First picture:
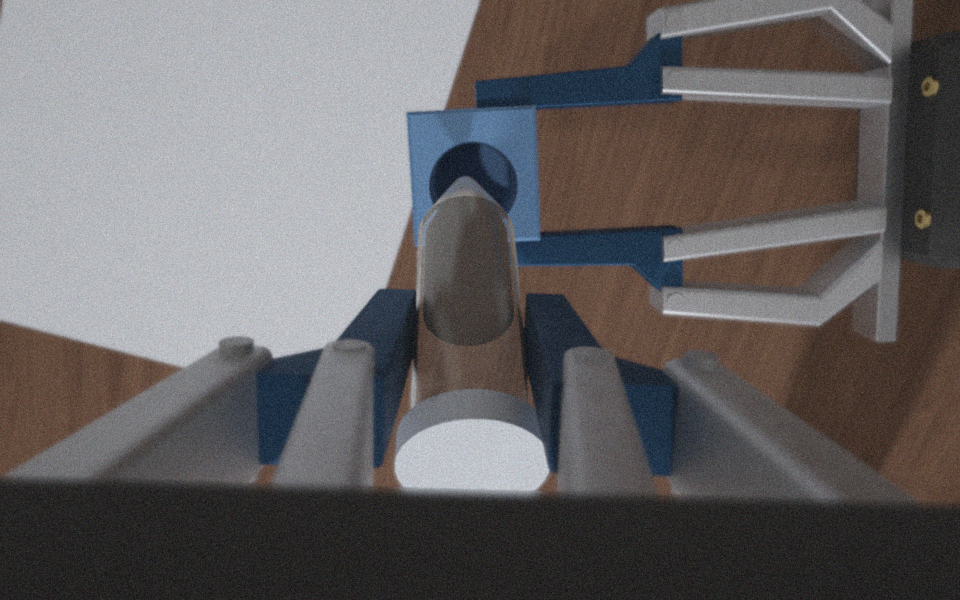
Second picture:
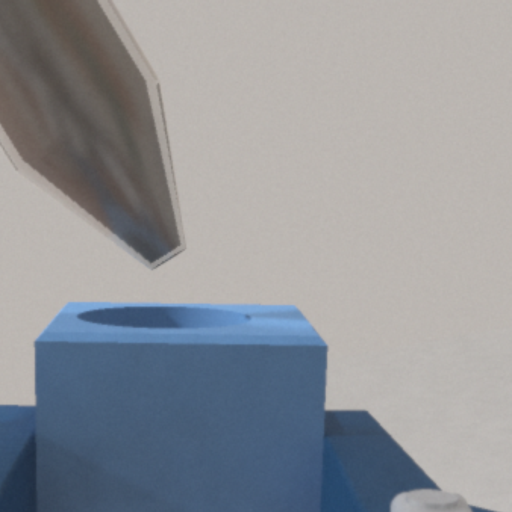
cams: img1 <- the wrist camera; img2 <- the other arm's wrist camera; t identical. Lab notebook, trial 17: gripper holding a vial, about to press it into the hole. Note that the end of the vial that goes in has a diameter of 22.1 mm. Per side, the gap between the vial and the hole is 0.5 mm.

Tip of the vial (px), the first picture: (465, 185)
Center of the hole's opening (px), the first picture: (473, 186)
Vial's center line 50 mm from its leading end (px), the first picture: (469, 327)
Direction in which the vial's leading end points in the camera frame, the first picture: [-0.03, -0.68, 0.73]
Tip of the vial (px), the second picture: (168, 259)
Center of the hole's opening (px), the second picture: (164, 316)
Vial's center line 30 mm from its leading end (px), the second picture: (44, 56)
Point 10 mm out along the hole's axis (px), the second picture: (165, 240)
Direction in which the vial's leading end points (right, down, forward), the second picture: [0.53, 0.83, 0.19]
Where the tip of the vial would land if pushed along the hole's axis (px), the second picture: (168, 314)
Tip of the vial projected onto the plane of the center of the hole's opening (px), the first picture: (465, 184)
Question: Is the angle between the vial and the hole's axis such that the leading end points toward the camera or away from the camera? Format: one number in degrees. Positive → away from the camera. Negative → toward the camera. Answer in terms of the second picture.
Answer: -1
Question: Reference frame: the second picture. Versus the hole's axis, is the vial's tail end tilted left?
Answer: Yes
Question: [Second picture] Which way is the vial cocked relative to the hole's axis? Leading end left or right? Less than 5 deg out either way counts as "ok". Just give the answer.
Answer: Right
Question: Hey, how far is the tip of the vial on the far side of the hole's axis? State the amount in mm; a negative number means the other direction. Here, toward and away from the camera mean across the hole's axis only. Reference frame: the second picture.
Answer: 2
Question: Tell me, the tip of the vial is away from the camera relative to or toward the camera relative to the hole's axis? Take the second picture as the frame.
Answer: Away
